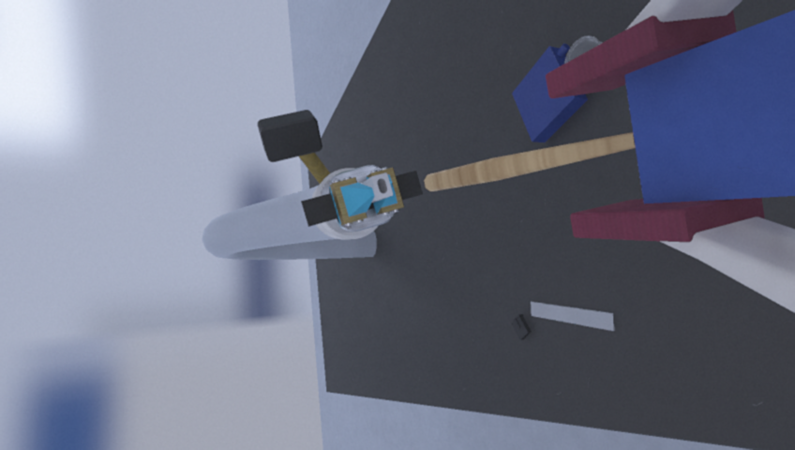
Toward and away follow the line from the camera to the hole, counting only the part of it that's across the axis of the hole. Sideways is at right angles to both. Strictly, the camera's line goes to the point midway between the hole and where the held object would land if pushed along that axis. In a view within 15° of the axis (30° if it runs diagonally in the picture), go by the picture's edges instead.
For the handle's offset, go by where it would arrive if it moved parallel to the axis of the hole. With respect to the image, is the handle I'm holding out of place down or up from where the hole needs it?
down
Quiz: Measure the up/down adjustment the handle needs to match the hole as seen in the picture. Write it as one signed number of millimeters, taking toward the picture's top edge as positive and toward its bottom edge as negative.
+8.1 mm
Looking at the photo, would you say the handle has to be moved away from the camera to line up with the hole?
No
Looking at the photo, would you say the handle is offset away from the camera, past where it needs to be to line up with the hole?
Yes
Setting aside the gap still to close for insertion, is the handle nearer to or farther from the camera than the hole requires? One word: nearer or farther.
farther
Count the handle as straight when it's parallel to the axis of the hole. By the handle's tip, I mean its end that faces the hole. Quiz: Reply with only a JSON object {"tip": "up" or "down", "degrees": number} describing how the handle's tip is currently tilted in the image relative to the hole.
{"tip": "up", "degrees": 3.6}
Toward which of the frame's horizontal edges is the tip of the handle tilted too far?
Toward the top edge
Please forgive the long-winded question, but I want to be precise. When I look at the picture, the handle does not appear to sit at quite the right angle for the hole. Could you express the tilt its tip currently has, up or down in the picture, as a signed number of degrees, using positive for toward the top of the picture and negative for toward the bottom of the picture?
+3.6°
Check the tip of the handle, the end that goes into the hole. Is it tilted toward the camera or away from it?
Toward the camera
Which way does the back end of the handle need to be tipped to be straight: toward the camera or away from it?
The back end needs to be tipped toward the camera.
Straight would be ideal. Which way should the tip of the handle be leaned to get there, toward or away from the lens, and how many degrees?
Away from the lens, 4.2°
